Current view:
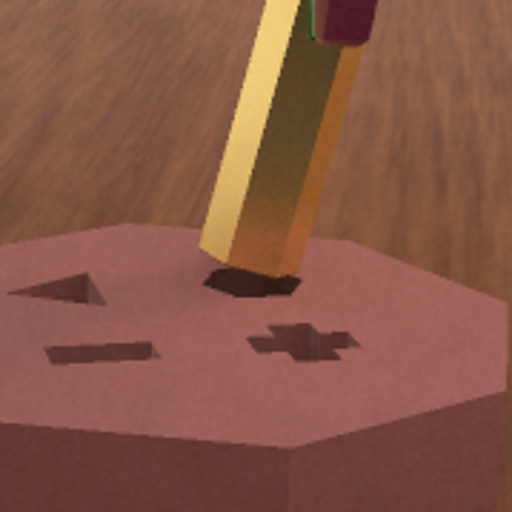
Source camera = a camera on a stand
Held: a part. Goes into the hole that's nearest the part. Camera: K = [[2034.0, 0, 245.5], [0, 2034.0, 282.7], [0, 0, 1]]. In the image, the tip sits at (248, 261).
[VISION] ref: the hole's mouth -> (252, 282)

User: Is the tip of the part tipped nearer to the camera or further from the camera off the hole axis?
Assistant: Nearer
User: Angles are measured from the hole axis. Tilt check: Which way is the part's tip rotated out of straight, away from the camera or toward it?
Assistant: The tip is rotated 5° toward the camera.
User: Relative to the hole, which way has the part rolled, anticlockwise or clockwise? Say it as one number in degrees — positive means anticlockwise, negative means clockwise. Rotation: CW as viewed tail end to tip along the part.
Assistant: -13
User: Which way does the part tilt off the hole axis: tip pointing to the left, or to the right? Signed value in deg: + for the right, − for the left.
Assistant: -13
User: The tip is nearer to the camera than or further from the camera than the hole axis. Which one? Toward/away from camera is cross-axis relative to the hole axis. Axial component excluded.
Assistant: Further
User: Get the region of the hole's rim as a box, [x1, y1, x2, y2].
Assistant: [202, 267, 301, 297]
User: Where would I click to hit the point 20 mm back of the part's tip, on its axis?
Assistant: (277, 156)
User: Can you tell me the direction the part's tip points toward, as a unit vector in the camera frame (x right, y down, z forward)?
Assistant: [-0.27, 0.94, 0.23]
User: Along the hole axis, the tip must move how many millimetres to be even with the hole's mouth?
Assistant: 2.9 mm
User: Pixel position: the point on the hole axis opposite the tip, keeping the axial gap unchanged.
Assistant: (253, 267)
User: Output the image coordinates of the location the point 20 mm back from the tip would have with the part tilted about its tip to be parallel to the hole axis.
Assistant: (252, 154)
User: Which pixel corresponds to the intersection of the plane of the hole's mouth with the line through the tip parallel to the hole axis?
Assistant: (247, 276)
